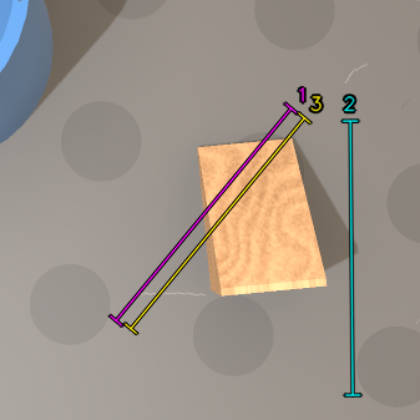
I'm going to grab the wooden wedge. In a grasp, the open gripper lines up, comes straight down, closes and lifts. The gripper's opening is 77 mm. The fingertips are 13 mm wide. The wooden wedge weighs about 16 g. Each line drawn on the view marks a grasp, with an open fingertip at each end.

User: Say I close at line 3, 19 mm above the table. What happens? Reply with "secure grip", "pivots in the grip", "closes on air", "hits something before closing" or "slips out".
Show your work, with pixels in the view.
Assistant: Open fingertips: [130, 328] and [304, 118]
Way in: clear.
The fingers overlap it by 16 mm from their tips.
They meet a corner or a slope.
That's too steep for friction to hold.
Answer: slips out
